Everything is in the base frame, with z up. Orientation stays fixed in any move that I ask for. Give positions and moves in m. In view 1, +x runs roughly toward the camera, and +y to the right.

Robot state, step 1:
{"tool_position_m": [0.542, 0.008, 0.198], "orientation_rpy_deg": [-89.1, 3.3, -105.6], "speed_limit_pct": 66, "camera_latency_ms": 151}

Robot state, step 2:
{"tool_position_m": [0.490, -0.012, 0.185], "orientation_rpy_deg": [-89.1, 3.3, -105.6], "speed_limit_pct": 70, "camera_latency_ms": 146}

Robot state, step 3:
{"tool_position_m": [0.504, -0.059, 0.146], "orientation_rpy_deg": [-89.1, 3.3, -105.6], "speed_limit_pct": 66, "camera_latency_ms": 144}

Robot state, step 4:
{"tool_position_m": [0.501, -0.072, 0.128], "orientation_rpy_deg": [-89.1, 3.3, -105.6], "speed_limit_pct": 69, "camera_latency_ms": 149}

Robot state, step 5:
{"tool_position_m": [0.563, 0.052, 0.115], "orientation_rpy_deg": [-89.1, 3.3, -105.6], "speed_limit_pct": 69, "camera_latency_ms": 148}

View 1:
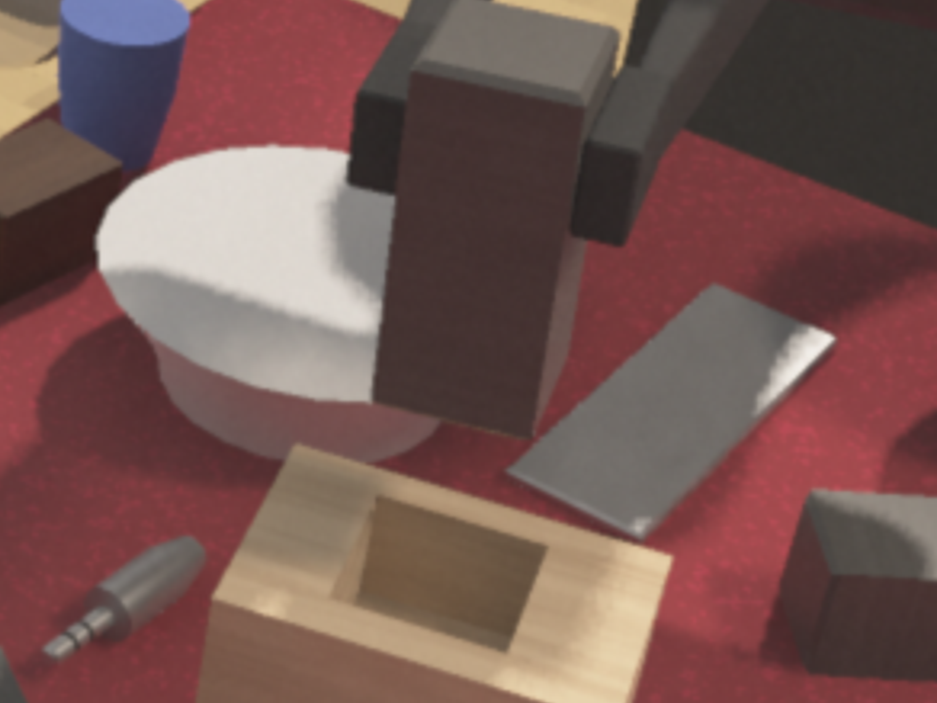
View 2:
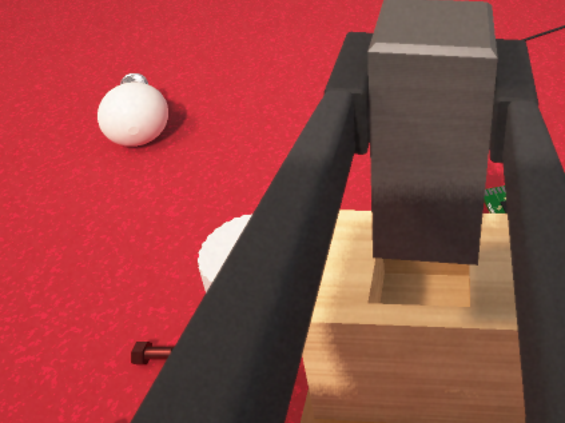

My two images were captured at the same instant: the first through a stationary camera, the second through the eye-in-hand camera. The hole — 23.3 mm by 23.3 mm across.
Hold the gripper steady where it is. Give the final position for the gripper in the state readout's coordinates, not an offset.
[0.563, 0.052, 0.115]
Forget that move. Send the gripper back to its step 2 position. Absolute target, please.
[0.490, -0.012, 0.185]
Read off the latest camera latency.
148 ms
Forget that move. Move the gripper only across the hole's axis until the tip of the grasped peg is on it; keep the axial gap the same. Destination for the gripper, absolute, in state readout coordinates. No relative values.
[0.573, 0.052, 0.115]
